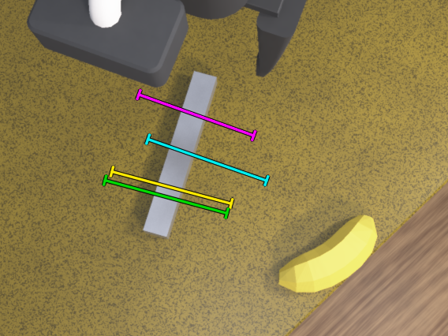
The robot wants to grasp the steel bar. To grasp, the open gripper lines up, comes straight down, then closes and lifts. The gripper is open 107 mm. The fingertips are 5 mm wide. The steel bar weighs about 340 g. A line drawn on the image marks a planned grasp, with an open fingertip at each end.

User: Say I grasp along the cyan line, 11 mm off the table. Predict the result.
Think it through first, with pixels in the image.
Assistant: Open fingertips: [147, 139] and [266, 180]
Way in: clear.
The fingers overlap it by 3 mm from their tips.
Width at the pads: 20 mm
Once gripped, the pads press on it head-on.
Weight: about 340 g
Center of mass: [181, 153], 2 mm horizontally from the middle of where it's gripped
The pads can hold that.
Answer: It's held firmly, and lifts cleanly.
